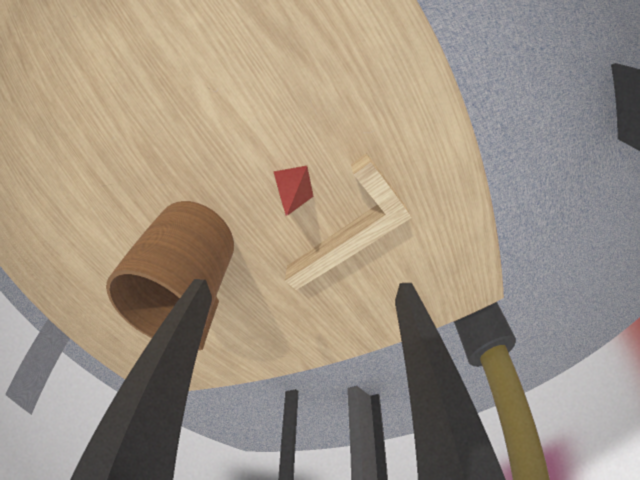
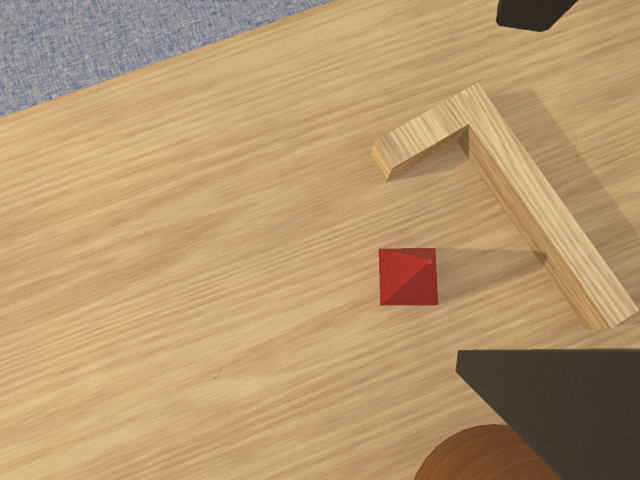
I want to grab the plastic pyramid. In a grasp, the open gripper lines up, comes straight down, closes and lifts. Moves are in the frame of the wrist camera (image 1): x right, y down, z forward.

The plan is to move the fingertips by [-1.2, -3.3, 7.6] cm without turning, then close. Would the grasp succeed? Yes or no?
No

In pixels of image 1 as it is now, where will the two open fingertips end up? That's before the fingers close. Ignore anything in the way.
[232, 229] and [354, 229]
